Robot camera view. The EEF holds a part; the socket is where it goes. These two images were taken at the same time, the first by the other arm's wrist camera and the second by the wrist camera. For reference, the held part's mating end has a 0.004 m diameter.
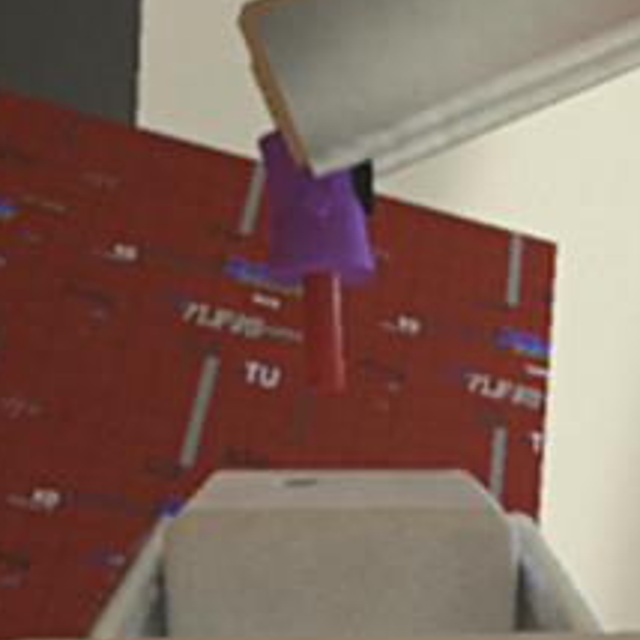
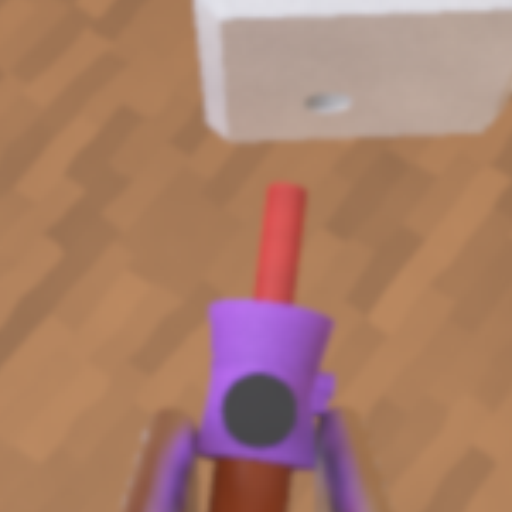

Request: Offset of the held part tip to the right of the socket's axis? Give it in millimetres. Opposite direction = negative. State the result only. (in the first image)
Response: 3.1

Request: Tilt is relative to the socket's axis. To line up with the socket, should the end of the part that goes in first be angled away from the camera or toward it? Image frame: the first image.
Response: away

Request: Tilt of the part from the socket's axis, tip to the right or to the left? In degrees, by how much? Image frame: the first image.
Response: Right, 1.7°

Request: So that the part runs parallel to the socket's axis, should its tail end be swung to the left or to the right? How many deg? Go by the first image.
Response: Right, 1.7°

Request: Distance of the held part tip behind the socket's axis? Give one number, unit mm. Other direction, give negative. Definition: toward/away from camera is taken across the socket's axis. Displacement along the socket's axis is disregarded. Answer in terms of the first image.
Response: 4.4

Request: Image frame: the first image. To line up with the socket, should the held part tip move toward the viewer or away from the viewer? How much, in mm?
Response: Toward, 4.4 mm
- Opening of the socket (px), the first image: x=297, y=482
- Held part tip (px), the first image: x=324, y=389
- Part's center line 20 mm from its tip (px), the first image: x=316, y=204
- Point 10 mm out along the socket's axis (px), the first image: x=296, y=388
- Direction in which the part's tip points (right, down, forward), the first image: [0.04, 1.00, 0.04]
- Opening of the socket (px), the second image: x=327, y=102
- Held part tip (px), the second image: x=287, y=188
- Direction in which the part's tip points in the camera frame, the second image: [0.12, -0.99, 0.07]
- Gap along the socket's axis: 9.6 mm
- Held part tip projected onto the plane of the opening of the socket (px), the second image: x=282, y=92
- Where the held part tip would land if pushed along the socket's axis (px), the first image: x=326, y=477

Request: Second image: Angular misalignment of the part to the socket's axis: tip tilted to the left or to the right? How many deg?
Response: Right, 10.0°

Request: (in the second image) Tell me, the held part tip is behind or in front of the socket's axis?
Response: In front
